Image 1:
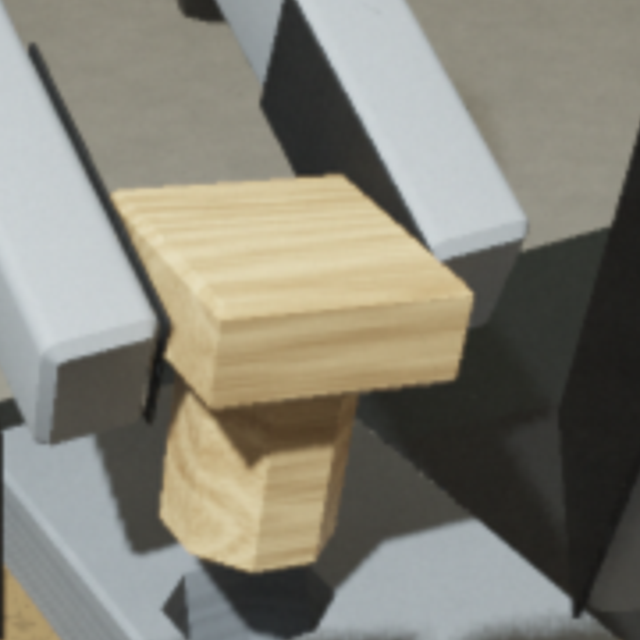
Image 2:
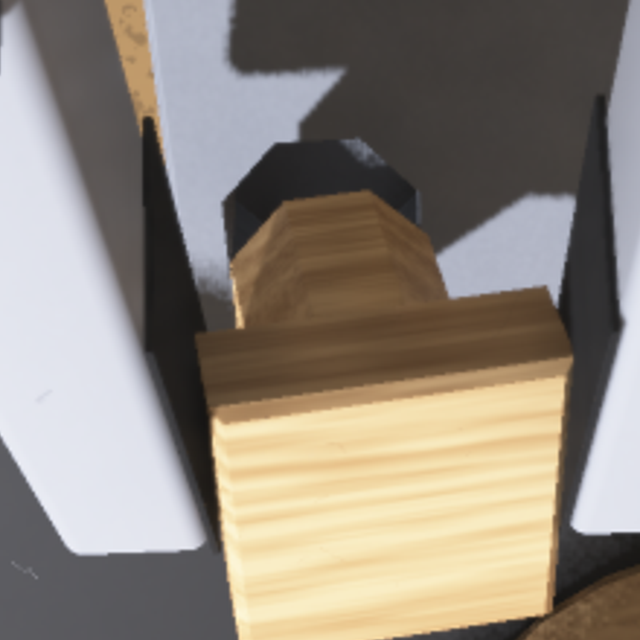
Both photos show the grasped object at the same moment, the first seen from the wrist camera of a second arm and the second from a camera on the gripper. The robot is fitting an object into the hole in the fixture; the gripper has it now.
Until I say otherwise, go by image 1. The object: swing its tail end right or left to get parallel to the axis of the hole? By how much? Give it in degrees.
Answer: 10.6 deg left
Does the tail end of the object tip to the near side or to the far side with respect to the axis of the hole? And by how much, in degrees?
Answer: 1.5 deg to the near side
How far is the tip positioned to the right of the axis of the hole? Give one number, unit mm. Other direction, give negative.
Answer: 0.5
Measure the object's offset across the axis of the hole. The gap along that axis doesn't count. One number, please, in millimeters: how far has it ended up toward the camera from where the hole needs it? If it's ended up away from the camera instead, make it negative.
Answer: -0.9 mm
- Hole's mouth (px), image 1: (248, 601)
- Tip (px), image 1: (247, 527)
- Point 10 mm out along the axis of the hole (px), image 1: (243, 530)
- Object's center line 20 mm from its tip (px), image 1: (268, 373)
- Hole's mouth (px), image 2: (323, 236)
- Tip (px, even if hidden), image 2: (330, 280)
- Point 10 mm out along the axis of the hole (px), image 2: (322, 286)
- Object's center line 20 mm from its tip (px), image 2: (365, 409)
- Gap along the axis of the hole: 9.8 mm
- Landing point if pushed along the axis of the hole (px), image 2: (330, 230)
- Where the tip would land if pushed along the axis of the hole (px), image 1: (252, 597)
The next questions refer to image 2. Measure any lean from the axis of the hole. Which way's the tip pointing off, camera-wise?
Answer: Toward the camera.
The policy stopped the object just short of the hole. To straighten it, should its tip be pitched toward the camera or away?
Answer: Its tip should be pitched away from the camera.
